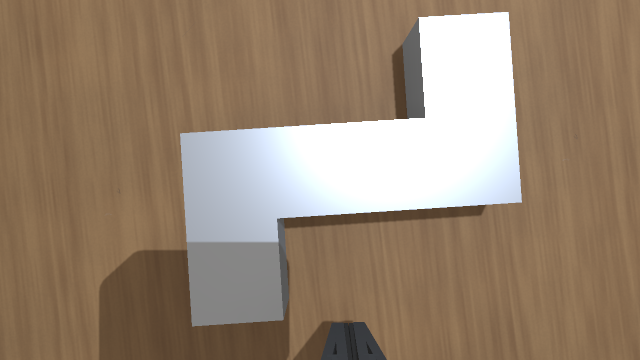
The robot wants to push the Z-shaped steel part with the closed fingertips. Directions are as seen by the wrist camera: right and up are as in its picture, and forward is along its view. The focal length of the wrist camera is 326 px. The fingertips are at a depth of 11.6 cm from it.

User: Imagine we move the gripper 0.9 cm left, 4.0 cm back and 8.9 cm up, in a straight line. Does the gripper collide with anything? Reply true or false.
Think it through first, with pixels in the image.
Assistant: Path of the gripper's tip: (348, 331) to (324, 28)
Height above the table: 1.1 cm to 5.2 cm
Nothing is in the way.
Answer: false
